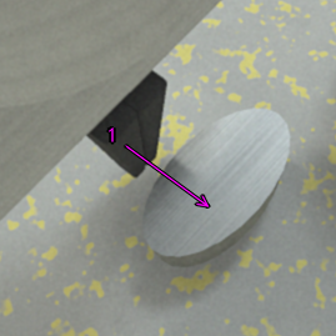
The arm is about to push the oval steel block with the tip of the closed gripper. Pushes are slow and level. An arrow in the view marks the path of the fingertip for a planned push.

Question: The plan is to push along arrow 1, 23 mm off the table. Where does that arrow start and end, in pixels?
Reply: From [126, 146] to [207, 205]

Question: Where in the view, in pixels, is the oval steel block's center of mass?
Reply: [219, 188]

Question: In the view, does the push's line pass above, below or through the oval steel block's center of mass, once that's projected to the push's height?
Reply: Below it

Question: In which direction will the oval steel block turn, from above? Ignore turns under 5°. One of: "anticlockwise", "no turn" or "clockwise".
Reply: anticlockwise
